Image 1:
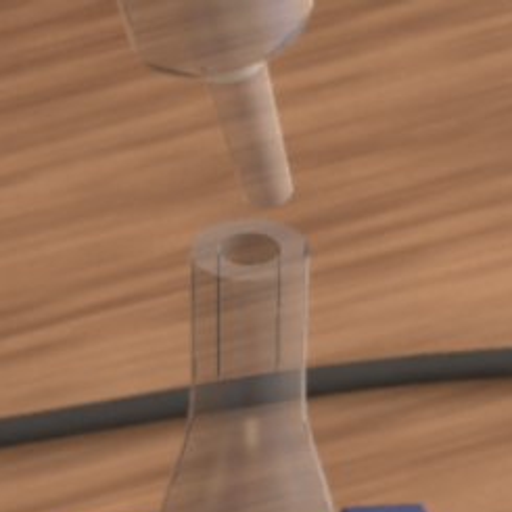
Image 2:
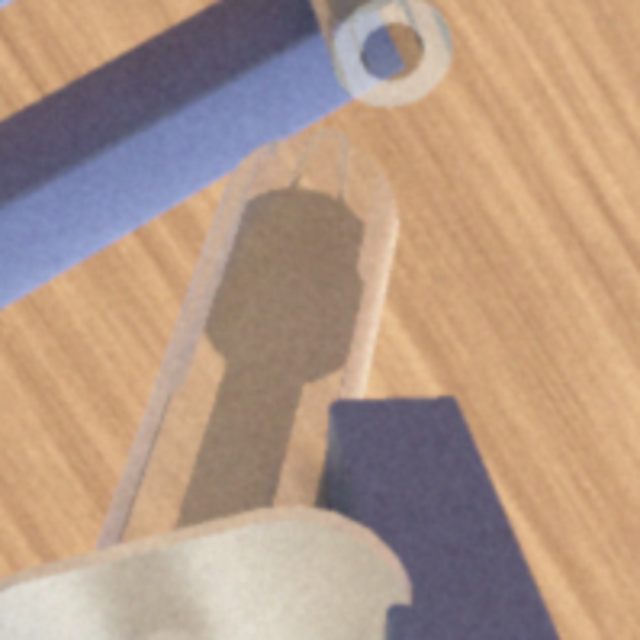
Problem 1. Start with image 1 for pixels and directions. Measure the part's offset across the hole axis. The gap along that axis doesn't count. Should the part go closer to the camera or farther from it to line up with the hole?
Farther
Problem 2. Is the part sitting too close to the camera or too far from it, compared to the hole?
Too close
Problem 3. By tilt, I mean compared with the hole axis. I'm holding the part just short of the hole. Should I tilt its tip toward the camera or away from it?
Toward the camera.
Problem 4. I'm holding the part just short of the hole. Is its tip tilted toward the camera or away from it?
Away from the camera.
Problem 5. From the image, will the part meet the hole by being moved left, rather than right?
Yes
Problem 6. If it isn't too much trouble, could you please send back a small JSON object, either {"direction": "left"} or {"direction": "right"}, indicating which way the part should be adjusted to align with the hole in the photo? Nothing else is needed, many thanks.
{"direction": "left"}
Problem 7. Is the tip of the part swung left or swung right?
It's swung right.
